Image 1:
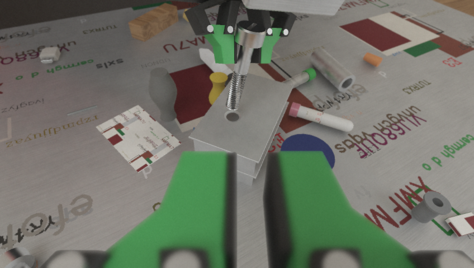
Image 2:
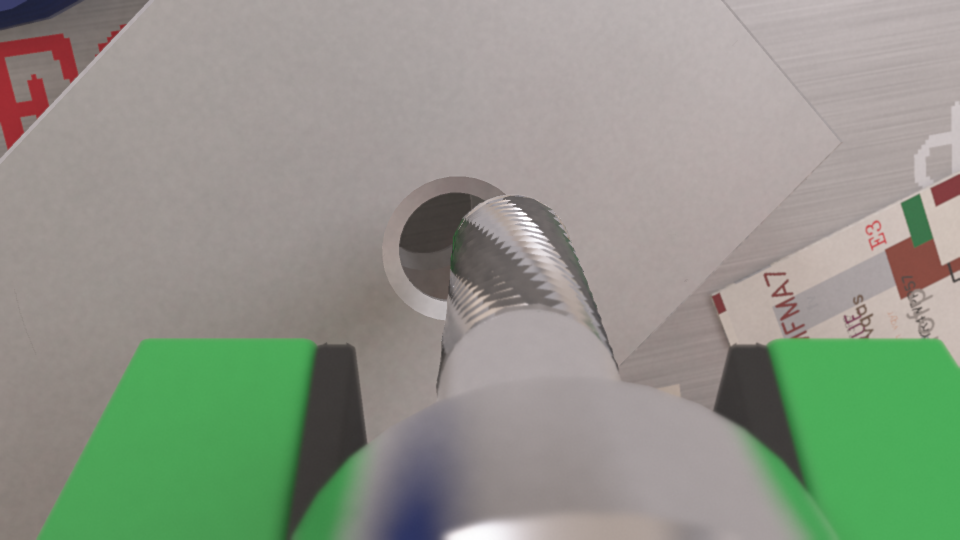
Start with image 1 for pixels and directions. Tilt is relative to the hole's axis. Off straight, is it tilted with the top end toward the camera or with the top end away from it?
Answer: Top away
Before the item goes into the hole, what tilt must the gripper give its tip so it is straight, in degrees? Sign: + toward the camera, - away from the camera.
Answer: -5°
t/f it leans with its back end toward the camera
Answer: false
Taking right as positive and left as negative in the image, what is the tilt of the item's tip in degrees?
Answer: -9°
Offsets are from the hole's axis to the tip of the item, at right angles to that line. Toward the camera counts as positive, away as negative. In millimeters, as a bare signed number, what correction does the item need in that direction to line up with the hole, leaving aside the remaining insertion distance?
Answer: -4.3
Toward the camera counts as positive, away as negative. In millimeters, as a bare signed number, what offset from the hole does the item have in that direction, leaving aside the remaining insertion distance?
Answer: 4.3
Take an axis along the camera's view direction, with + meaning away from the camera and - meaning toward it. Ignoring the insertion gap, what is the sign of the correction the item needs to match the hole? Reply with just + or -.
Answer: +
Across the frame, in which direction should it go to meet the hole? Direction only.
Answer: right
